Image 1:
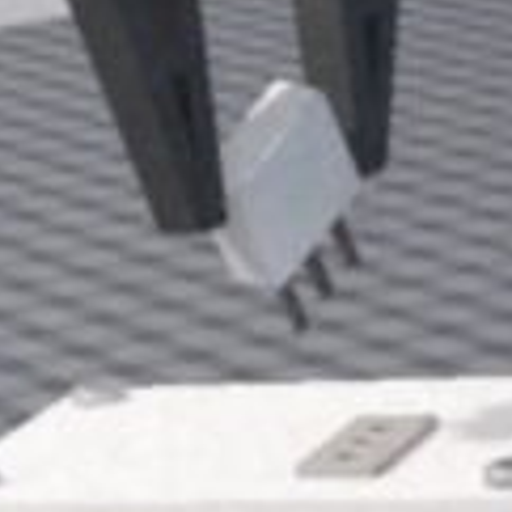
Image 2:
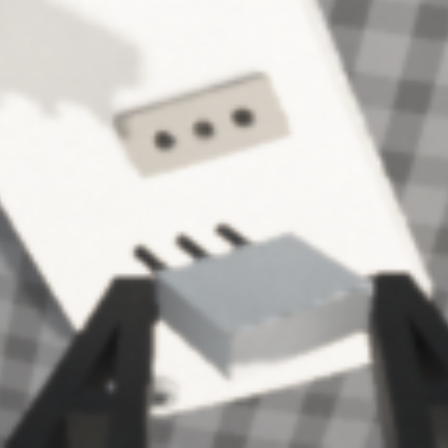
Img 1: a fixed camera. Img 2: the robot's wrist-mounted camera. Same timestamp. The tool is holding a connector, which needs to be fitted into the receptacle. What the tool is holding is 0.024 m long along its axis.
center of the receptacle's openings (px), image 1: [366, 440]
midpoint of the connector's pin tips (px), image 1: [326, 294]
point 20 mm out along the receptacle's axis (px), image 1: [342, 263]
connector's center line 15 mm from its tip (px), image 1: [283, 198]
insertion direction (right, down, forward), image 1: [0.17, 0.96, 0.22]
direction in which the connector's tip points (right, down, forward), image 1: [0.40, 0.67, 0.62]
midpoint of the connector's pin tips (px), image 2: [180, 240]
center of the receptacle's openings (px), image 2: [202, 130]
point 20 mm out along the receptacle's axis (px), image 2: [200, 230]
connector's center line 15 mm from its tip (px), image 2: [251, 294]
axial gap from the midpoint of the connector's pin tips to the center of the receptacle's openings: 15.6 mm
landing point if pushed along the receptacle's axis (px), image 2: [184, 162]
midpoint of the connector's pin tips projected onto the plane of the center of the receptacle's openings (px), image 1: [345, 430]
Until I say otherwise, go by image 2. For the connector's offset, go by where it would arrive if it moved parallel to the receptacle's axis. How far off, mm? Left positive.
2.1 mm
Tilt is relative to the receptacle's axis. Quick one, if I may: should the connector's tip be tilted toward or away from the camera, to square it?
Toward
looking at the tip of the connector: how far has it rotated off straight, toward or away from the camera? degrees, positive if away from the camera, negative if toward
+13°
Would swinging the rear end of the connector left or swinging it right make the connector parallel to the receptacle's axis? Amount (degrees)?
29° left
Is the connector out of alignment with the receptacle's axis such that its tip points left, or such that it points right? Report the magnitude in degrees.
29° left
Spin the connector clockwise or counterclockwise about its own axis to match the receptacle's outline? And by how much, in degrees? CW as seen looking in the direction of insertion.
21° counterclockwise
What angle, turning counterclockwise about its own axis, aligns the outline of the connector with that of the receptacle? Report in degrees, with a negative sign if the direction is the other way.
21
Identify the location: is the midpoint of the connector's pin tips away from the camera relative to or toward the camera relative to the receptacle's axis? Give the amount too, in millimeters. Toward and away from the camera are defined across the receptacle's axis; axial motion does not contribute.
5.1 mm away
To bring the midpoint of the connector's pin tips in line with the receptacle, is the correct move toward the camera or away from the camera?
toward
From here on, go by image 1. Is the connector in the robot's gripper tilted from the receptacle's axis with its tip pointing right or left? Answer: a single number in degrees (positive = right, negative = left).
12
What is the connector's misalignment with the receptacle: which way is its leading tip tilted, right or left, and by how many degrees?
Right, 12 degrees
